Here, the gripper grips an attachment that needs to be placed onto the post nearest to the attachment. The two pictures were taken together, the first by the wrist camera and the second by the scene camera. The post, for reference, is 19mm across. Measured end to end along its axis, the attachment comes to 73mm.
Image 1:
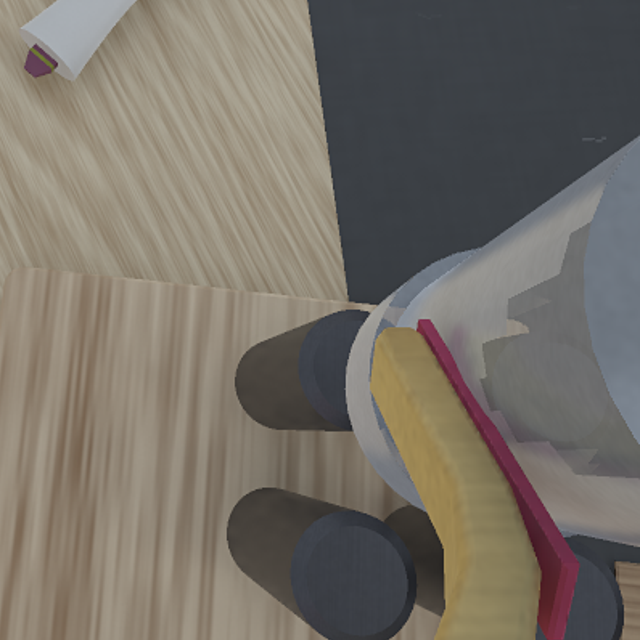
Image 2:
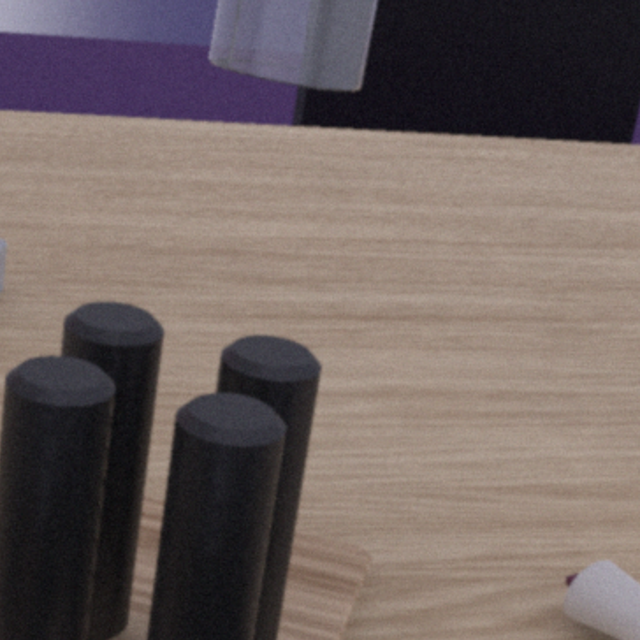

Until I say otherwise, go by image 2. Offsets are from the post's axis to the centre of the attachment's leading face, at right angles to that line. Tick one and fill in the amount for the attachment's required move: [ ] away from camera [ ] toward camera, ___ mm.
Toward camera, 2.6 mm

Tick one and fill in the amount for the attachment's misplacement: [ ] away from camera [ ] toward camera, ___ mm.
Away from camera, 2.6 mm

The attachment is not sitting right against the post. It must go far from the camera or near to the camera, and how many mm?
Near to the camera, by 2.6 mm.

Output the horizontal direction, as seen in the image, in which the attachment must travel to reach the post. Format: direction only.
right

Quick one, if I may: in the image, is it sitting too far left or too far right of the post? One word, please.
left

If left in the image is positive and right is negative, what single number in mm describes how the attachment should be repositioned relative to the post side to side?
-5.1 mm

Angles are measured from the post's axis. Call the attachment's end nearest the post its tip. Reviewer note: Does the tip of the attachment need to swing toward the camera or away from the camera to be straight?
The tip needs to swing 7° away from the camera.

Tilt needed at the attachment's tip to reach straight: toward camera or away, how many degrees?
Away, 7°

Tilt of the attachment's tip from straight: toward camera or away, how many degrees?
Toward, 7°

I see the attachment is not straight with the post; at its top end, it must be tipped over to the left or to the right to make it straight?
It must be tipped to the left.
